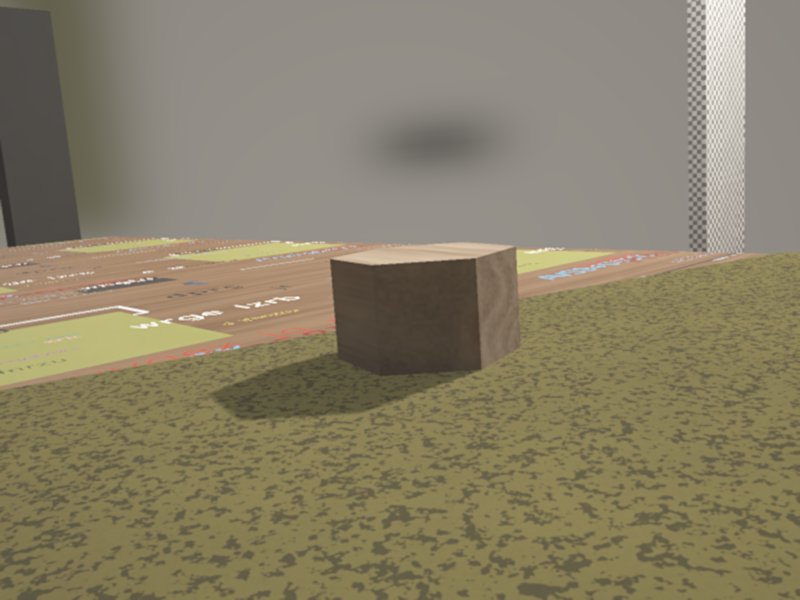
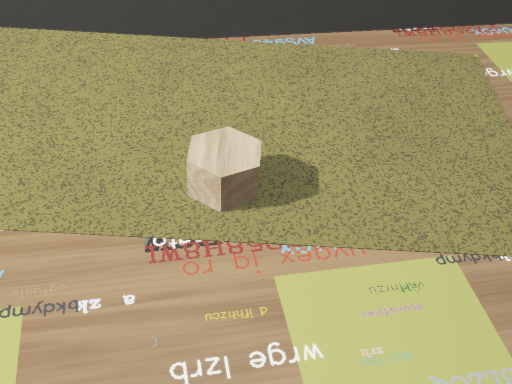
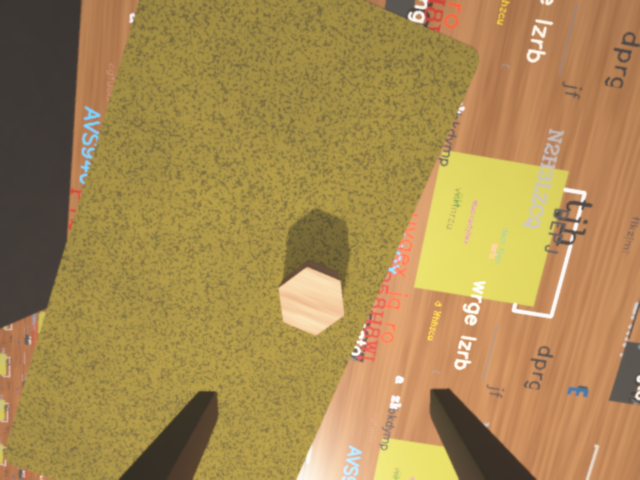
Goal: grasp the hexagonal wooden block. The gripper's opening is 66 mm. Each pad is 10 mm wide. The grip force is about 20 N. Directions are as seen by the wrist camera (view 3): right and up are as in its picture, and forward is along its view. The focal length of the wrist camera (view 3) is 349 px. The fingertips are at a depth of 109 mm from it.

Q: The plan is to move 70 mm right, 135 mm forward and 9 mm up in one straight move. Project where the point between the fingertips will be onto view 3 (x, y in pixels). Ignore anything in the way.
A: (421, 299)

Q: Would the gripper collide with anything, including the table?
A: No.

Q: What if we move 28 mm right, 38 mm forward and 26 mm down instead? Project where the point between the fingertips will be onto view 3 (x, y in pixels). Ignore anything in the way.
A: (389, 422)

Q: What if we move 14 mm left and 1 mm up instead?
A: (279, 399)

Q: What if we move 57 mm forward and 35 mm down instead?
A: (322, 419)

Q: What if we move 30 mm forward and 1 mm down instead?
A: (322, 369)
